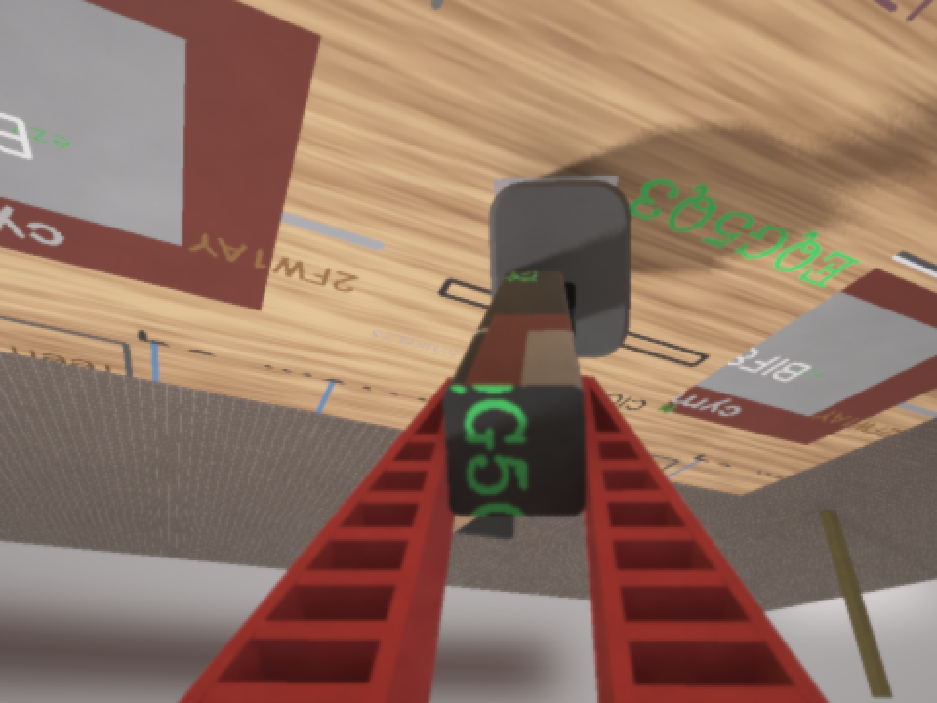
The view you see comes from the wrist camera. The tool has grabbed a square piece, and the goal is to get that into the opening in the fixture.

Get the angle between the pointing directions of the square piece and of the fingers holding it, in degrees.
18°
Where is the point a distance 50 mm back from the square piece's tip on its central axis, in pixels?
(528, 342)
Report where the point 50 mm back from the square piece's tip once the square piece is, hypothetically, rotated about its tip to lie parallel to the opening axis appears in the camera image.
(529, 342)
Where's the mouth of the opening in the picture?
(546, 311)
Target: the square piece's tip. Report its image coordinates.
(533, 300)
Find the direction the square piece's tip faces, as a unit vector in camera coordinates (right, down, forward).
[0.04, -0.18, 0.98]
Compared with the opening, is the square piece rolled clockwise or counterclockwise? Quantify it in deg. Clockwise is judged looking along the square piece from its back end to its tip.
0°
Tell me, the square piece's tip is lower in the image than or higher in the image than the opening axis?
Higher
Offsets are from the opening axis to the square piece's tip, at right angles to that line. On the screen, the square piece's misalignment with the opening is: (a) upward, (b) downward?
(a) upward
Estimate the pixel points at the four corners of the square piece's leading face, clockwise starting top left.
(503, 272), (562, 271), (562, 328), (505, 329)
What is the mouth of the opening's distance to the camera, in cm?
17.7 cm
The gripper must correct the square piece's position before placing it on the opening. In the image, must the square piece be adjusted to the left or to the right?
To the right
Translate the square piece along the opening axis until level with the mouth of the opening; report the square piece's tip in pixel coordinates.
(533, 299)
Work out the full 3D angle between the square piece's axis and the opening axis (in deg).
0°
